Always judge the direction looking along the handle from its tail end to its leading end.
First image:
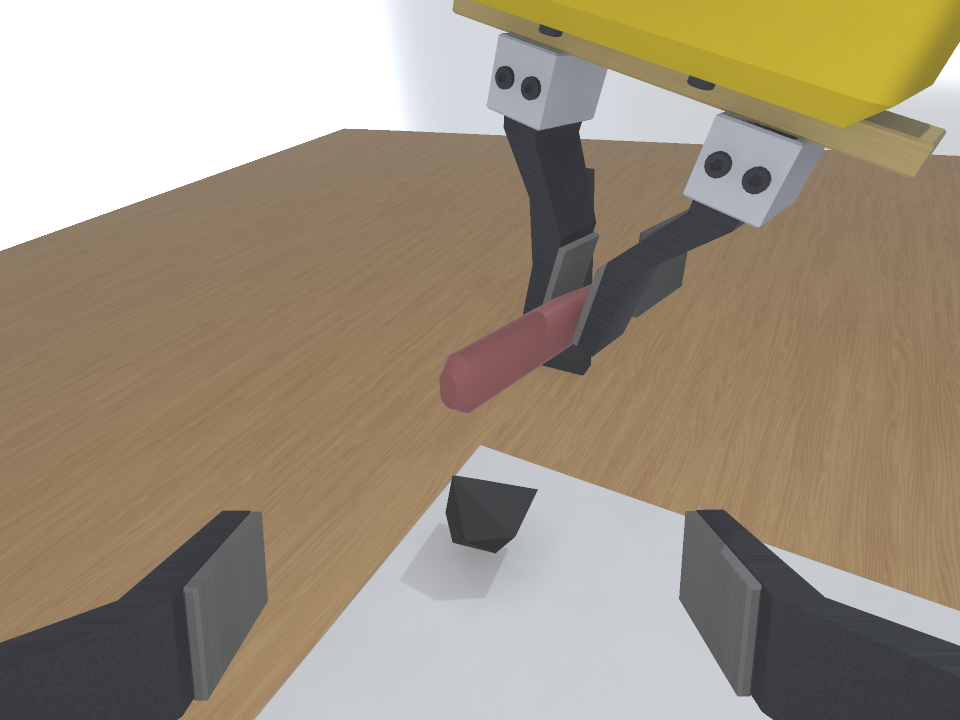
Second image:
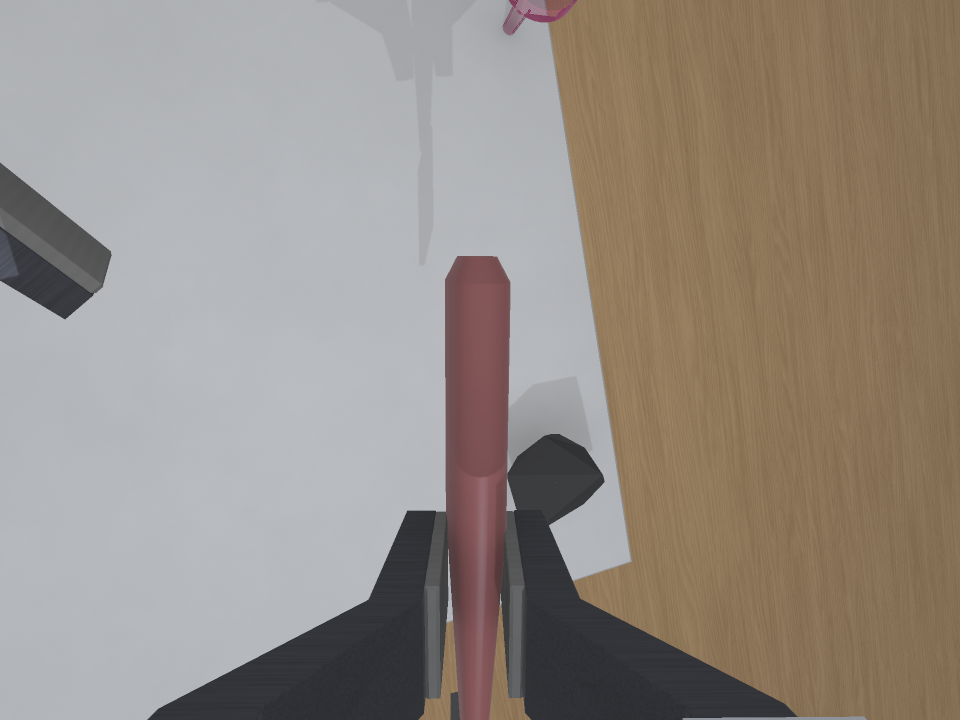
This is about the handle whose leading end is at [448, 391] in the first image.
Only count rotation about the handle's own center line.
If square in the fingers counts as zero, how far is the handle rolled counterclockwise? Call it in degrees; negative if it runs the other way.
-15
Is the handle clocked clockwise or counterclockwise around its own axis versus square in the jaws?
clockwise
